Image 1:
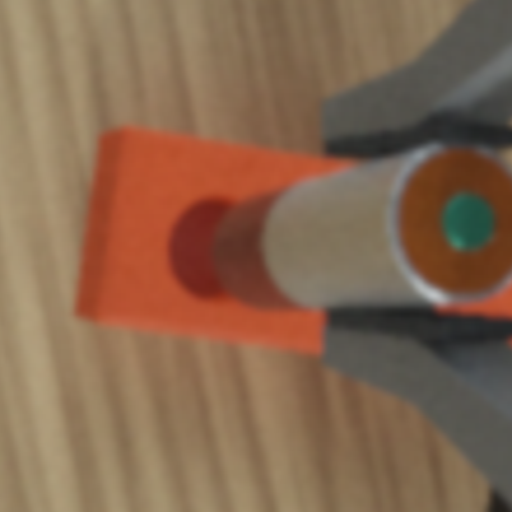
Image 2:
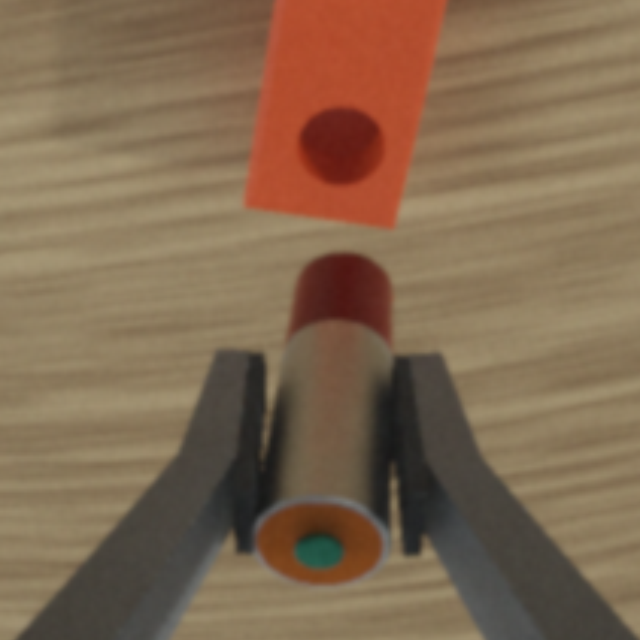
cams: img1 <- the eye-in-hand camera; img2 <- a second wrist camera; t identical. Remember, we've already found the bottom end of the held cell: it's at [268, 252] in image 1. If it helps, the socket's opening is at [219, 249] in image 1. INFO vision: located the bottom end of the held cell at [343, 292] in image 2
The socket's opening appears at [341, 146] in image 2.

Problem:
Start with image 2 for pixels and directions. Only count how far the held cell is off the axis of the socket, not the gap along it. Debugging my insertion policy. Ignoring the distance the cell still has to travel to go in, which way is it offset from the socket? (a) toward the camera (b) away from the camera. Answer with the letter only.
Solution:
b

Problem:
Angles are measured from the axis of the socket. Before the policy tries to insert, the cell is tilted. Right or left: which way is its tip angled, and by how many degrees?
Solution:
Right, 4 degrees

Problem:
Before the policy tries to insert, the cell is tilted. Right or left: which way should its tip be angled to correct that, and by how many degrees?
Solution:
Left, 4 degrees
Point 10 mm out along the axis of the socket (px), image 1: [239, 250]
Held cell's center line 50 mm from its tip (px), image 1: [464, 222]
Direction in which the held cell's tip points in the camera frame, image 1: [-0.33, 0.07, 0.94]
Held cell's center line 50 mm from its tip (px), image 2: [319, 546]
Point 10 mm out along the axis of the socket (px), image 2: [342, 172]
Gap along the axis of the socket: 38.7 mm
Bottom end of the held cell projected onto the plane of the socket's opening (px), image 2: [339, 172]
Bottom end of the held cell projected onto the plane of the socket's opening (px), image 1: [185, 249]
